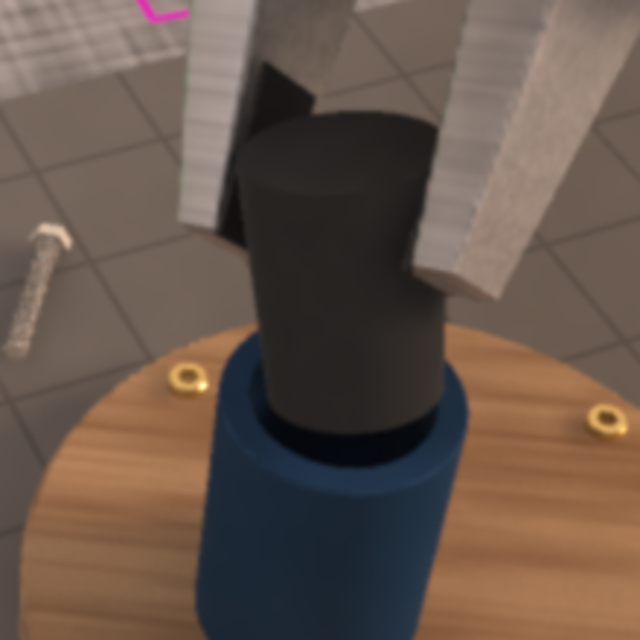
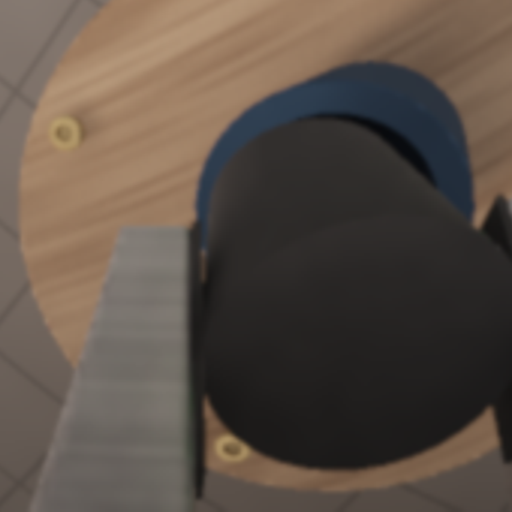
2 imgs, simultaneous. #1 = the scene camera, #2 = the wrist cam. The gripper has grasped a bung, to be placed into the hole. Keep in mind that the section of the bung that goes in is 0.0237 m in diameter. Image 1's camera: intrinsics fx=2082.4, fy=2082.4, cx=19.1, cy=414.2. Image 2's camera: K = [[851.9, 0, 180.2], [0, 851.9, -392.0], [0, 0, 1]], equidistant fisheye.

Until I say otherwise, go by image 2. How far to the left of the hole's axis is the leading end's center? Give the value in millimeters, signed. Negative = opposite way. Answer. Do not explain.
2
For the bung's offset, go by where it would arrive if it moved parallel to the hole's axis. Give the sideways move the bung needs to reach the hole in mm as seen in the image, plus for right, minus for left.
+2 mm
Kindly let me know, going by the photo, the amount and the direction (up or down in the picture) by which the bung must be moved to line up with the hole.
Down, 1 mm
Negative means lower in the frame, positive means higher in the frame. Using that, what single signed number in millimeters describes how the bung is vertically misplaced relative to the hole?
+1 mm
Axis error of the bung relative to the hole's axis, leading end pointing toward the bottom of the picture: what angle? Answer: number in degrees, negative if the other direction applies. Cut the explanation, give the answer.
-11
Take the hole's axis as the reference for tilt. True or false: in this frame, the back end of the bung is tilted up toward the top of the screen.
False
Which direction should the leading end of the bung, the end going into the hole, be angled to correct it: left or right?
right
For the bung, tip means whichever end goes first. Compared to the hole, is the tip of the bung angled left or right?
Left.
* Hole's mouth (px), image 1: [343, 397]
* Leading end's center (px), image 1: [355, 389]
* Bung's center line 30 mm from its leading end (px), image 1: [342, 169]
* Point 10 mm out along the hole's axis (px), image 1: [353, 343]
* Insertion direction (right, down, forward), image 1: [-0.01, 0.67, 0.74]
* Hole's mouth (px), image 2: [331, 211]
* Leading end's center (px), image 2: [310, 208]
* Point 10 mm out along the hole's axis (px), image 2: [318, 231]
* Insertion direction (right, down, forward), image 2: [0.29, 0.45, 0.84]
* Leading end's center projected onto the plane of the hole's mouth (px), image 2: [315, 201]
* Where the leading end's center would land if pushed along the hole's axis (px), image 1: [351, 409]
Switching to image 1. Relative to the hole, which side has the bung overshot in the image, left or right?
Right
